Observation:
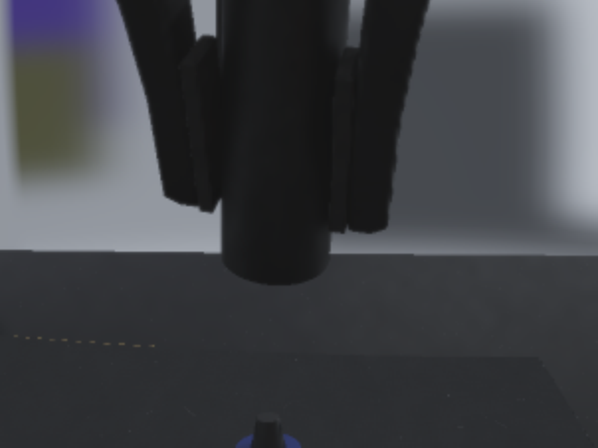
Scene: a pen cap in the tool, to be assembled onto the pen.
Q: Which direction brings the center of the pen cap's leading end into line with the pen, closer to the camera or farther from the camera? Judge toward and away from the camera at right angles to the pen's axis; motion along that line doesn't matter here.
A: Closer
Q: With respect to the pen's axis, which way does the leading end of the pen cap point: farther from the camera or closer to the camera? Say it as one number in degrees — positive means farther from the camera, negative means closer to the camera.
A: 17
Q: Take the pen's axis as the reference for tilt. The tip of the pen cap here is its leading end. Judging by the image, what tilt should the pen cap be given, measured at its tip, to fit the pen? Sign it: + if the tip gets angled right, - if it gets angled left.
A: 4°
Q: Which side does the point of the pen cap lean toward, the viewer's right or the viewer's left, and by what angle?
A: The viewer's left, 4°
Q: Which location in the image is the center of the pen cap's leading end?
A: (275, 257)
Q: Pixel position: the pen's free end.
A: (268, 417)
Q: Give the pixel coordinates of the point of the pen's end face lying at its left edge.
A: (257, 417)
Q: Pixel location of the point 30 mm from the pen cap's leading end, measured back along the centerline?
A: (284, 57)
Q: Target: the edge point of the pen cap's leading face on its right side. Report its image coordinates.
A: (328, 259)
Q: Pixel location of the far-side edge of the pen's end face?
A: (268, 412)
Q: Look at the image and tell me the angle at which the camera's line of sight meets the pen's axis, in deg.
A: 63°
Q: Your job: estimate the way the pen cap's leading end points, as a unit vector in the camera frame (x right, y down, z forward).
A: [0.00, 0.87, 0.49]
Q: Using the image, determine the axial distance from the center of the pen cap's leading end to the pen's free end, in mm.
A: 24.6 mm
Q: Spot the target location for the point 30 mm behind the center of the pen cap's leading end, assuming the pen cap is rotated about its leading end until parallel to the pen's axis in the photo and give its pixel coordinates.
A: (268, 53)
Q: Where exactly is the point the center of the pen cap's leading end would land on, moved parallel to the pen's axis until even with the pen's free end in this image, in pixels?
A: (276, 406)
